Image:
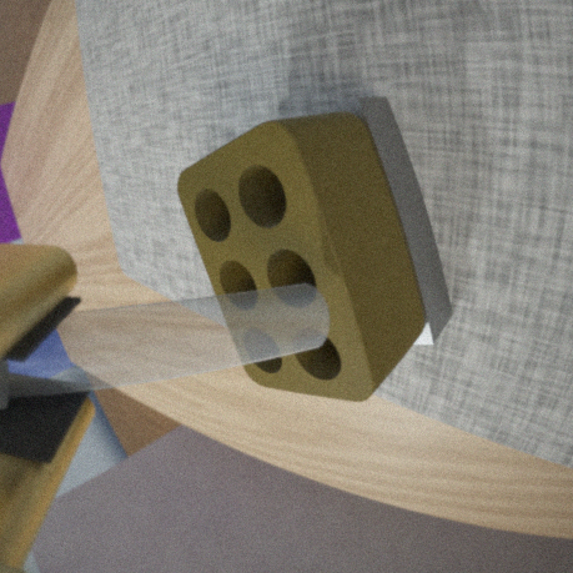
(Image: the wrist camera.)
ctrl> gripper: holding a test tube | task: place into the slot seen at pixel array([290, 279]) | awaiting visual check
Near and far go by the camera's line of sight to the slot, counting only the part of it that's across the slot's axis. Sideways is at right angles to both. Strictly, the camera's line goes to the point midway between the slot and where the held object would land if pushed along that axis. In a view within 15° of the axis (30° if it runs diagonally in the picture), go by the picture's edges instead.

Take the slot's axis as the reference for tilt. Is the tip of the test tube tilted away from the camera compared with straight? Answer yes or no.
no
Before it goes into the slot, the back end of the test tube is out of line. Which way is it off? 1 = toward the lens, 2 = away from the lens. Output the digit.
2
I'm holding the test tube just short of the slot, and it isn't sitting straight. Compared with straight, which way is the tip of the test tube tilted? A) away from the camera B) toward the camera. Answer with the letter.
B
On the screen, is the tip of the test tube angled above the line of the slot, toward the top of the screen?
No
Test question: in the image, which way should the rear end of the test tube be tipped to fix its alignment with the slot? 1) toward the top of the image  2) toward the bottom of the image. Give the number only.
2
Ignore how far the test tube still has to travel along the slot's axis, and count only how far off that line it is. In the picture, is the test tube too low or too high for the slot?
It's too low in the picture.
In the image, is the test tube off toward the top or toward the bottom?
Bottom
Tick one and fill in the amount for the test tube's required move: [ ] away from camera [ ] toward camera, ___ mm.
Away from camera, 13.5 mm
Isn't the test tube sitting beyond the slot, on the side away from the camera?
No
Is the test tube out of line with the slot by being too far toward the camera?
Yes
